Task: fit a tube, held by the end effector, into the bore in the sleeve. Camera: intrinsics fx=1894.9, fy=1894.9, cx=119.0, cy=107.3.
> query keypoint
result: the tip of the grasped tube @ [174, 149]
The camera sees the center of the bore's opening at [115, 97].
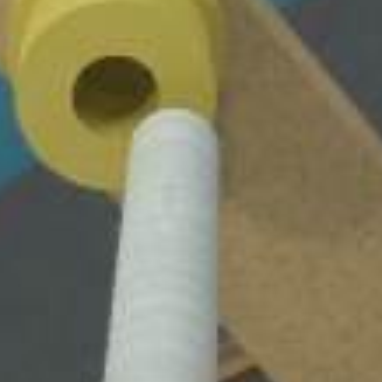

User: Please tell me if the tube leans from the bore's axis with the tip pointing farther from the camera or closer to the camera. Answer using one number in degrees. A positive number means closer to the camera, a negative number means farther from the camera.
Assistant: +4

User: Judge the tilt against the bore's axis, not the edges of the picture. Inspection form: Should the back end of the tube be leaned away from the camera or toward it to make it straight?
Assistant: The back end should be leaned 4° toward the camera.

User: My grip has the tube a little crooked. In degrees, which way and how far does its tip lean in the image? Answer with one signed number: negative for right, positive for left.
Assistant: -3°

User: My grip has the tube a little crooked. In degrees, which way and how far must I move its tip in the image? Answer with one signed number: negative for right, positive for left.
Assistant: 3°

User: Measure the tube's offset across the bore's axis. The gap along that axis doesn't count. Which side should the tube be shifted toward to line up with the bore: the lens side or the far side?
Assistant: the lens side

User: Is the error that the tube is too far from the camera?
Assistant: Yes

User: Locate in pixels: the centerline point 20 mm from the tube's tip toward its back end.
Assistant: [169, 232]

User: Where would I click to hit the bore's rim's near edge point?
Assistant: [113, 55]

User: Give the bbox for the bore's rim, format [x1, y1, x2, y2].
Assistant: [71, 55, 159, 138]

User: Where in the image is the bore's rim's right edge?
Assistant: [159, 95]

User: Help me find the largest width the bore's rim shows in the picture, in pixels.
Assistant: 88

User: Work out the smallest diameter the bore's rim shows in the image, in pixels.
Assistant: 83

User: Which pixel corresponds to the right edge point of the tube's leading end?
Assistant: [219, 148]

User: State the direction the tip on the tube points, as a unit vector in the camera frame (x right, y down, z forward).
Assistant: [0.05, -0.40, 0.92]

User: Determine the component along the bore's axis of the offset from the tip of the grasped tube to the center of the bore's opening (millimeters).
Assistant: 8.1

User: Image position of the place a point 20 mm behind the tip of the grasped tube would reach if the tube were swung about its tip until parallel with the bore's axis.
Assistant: [180, 218]

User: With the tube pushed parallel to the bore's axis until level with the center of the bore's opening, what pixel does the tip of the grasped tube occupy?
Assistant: [172, 124]
